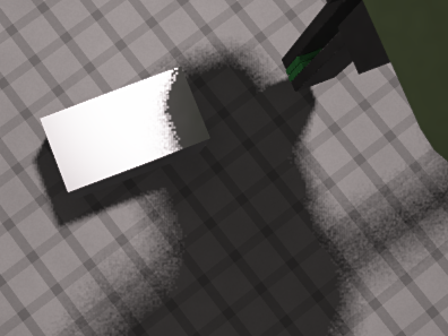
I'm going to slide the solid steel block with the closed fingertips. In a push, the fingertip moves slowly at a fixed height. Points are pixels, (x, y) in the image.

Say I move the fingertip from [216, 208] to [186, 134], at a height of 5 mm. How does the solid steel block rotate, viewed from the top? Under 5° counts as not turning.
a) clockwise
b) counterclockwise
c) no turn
b
